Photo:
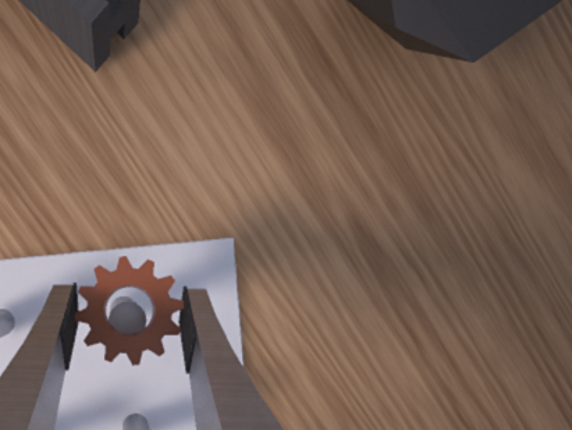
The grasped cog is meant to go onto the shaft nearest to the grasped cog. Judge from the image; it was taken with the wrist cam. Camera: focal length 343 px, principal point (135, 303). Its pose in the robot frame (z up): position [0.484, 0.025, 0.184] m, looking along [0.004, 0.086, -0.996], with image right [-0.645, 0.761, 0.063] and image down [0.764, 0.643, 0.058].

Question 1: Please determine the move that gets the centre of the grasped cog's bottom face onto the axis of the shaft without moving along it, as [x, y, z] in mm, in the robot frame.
[3.4, 2.1, 0.0]
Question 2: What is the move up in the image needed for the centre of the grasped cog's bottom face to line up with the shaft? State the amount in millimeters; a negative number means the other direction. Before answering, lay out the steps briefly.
Leading end at (129, 310), shaft at (127, 320)
Gap along the axis ≈ 2.7 mm
Pushed straight on, it lands at (129, 309)
Its miss has a component of 11.0 px up in the image
Scale that way ≈ 2.77 px/mm
Offset = 11.0 / 2.77 = 4.0 mm
Final answer: -4.0
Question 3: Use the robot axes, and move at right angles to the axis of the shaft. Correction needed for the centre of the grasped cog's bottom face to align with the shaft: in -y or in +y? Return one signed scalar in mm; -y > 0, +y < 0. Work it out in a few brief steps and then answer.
Move right ≈ -0.6 mm, along [-0.65, 0.76, 0.00]
Move down in the image ≈ 4.0 mm, along [0.76, 0.65, 0.00]
y: -0.6 × 0.76 + 4.0 × 0.65 = 2.1 mm
Final answer: -2.1
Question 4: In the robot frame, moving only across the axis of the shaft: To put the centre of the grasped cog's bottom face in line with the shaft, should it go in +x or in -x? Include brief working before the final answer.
Move right ≈ -0.6 mm, along [-0.65, 0.76, 0.00]
Move down in the image ≈ 4.0 mm, along [0.76, 0.65, 0.00]
x: -0.6 × -0.65 + 4.0 × 0.76 = 3.4 mm
Final answer: +x
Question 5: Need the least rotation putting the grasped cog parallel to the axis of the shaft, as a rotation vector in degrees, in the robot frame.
[-5, 1, 0]
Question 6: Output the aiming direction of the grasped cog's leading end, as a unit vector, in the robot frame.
[0.02, 0.08, -1.00]
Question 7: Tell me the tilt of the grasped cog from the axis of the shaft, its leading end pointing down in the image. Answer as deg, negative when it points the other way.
+4
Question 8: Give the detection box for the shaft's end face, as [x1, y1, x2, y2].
[108, 301, 146, 339]
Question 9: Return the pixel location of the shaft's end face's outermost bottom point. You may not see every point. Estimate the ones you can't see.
(127, 339)
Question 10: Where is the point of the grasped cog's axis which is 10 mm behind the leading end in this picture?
(129, 310)
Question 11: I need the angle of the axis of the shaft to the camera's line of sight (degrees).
7
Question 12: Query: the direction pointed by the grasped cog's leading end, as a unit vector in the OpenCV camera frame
[-0.02, 0.01, 1.00]
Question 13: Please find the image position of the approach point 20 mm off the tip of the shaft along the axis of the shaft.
(130, 328)
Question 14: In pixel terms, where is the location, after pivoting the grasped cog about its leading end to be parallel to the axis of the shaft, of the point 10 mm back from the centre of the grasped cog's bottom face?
(130, 312)
